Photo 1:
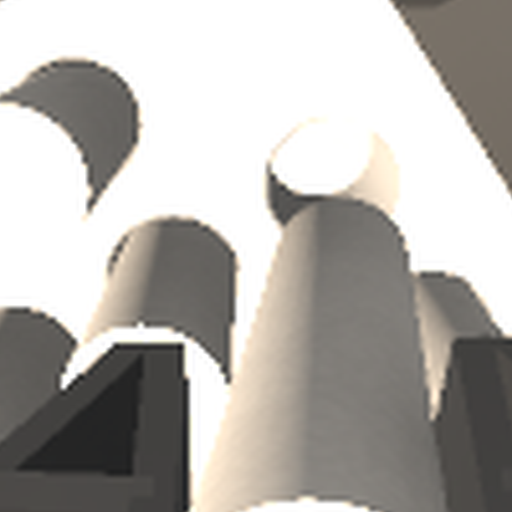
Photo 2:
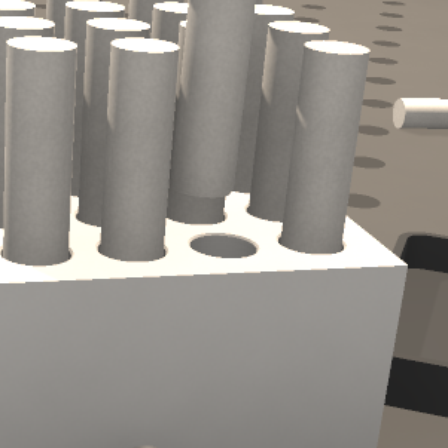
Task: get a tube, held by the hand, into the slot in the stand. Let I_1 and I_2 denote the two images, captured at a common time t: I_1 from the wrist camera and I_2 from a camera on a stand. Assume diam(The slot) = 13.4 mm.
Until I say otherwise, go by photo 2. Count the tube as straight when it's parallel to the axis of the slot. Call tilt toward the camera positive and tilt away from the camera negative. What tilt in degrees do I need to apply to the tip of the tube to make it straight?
-5°
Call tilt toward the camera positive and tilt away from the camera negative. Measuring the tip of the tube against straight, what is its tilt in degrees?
+5°
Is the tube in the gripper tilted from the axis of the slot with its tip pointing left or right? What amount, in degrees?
1 degree left
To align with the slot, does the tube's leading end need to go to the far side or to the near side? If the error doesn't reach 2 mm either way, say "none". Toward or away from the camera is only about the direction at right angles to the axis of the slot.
none
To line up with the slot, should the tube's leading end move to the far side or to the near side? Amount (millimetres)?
1.0 mm to the near side
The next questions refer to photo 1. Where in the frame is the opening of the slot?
(334, 184)
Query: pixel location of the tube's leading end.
(342, 260)
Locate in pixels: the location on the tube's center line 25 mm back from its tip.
(336, 333)
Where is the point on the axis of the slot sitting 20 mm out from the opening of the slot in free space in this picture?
(349, 223)
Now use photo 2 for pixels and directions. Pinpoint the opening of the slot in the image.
(223, 245)
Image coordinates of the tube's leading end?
(201, 190)
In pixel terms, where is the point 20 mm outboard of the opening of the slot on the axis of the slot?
(233, 146)
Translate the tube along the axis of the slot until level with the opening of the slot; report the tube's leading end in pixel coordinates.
(196, 240)
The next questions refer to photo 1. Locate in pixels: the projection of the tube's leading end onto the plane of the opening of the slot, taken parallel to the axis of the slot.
(334, 237)
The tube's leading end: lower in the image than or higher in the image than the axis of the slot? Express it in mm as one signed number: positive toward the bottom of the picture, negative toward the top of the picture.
5.4
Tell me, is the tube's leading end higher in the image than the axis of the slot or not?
No
